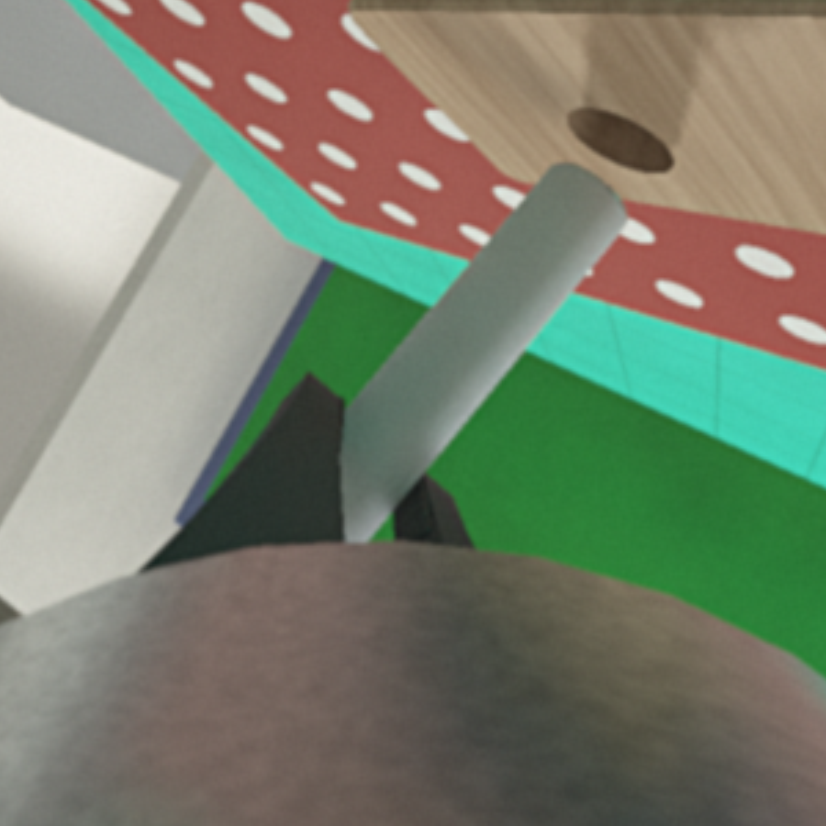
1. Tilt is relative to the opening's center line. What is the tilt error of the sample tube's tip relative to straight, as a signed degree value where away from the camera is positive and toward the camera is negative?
+2°
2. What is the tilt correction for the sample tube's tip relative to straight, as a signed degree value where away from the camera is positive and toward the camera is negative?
-2°
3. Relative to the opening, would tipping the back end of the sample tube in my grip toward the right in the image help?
Yes
